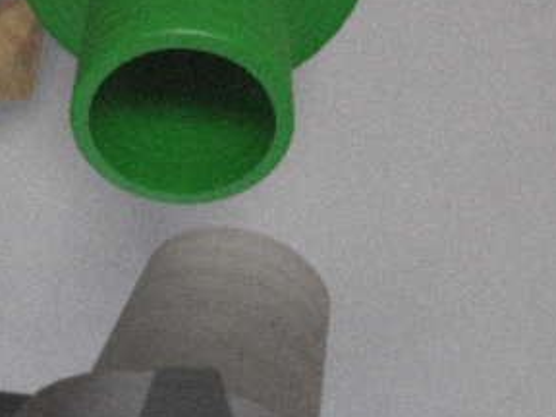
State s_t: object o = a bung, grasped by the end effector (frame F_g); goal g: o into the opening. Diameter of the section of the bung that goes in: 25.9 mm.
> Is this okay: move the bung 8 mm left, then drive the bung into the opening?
No. Tilt the bung's rear end 12.7 degrees right and 2.7 degrees away from the camera, pivoting on its tip. Then make that move, and guide it straight in.
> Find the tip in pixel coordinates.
[235, 296]
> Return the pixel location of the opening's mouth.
[181, 126]
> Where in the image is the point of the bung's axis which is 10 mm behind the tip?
[217, 358]
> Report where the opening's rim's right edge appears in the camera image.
[275, 127]
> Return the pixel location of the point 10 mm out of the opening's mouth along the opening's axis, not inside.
[179, 173]
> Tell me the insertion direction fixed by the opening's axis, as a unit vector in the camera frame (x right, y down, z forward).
[0.03, -0.74, 0.67]
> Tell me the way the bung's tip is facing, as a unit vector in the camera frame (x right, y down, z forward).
[0.24, -0.68, 0.69]
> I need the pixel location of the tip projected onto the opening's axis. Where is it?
[173, 293]
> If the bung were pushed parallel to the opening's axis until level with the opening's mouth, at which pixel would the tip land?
[234, 128]
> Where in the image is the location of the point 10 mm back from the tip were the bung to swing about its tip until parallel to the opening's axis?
[236, 363]
